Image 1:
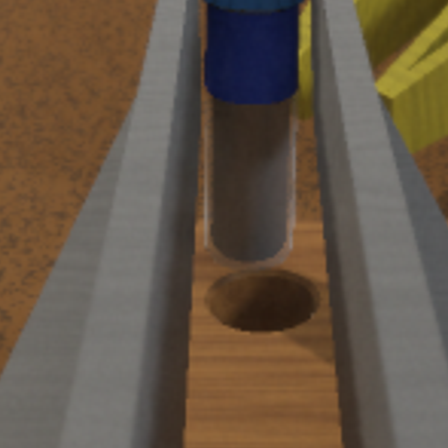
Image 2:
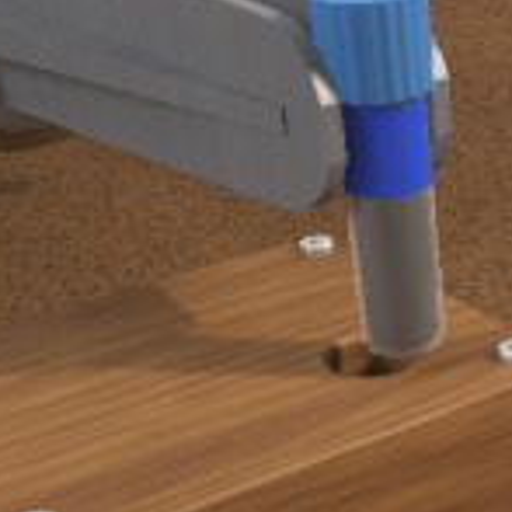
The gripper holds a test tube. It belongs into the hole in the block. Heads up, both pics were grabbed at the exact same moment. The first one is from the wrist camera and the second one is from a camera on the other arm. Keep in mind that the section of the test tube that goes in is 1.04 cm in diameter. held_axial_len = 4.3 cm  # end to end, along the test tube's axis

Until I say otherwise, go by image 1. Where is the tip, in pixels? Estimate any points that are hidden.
[248, 250]

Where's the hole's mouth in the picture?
[262, 298]

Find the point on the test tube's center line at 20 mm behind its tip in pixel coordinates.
[251, 94]

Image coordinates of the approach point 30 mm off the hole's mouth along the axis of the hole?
[258, 58]

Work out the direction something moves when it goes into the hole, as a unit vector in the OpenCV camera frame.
[0.03, 0.93, 0.38]

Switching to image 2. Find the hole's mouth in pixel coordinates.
[373, 354]

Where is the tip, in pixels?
[404, 341]

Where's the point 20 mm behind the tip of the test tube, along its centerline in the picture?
[388, 191]

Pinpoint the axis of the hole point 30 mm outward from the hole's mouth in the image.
[351, 126]

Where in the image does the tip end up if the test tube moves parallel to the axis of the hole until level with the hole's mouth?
[406, 364]

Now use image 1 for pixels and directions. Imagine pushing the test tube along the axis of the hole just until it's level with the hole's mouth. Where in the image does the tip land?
[248, 273]

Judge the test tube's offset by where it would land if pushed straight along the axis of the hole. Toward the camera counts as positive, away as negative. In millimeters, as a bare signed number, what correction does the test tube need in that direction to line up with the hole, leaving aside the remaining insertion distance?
5.4

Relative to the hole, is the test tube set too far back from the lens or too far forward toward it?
Too far back from the lens, 5.4 mm.

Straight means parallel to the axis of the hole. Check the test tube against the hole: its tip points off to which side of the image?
Left

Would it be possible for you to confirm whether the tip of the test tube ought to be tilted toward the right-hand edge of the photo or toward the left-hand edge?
It ought to be tilted toward the right-hand edge.
